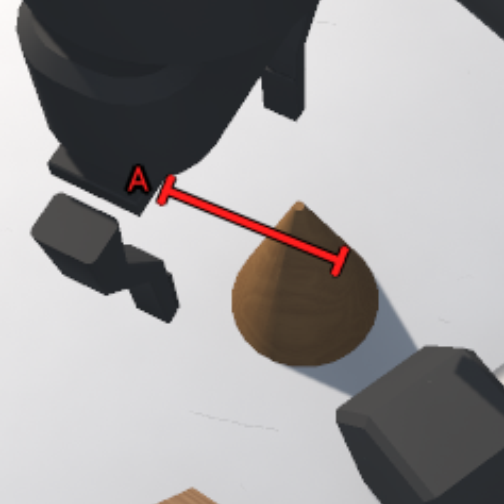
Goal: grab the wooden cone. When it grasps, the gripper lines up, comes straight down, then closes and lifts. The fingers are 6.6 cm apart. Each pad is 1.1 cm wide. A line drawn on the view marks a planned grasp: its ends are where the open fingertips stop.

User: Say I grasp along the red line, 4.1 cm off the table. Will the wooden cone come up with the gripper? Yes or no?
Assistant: Yes
